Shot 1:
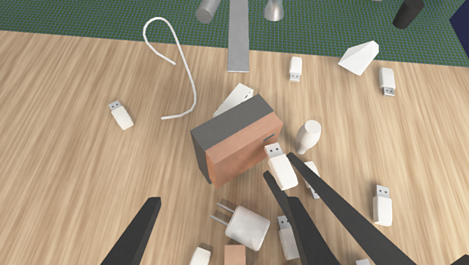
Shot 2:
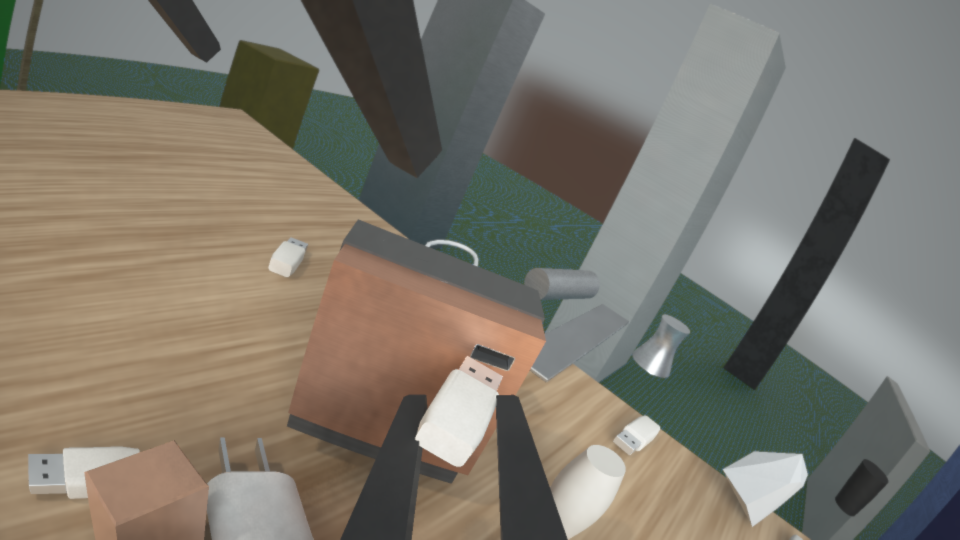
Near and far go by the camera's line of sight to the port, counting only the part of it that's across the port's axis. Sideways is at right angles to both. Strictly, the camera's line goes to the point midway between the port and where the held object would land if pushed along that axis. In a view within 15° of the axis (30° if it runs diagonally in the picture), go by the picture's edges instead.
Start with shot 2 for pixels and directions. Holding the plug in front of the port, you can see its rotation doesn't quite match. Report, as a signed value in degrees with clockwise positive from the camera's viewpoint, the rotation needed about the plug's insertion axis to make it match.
-3 degrees
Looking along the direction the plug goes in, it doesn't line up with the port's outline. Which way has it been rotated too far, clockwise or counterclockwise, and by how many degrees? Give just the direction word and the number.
clockwise 3
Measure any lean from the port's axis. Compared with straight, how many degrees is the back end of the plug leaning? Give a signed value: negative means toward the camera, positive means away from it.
-6°
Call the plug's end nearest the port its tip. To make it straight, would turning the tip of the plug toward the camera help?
Yes
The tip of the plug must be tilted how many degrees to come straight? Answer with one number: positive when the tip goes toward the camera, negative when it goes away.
+6°
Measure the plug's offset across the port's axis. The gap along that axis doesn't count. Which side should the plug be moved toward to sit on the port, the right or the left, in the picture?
right
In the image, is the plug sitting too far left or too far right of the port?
Left
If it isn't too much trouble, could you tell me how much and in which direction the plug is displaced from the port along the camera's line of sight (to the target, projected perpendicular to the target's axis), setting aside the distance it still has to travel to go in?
1 mm away from the camera
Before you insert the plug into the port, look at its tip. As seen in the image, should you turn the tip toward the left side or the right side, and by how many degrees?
The left side, 14 degrees
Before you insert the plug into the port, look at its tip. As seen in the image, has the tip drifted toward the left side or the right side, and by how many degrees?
The right side, 14 degrees
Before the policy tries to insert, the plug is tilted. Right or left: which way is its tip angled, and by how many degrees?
Right, 14 degrees
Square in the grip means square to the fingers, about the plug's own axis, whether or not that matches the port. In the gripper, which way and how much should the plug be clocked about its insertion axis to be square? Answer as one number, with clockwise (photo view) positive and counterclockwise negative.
-27°
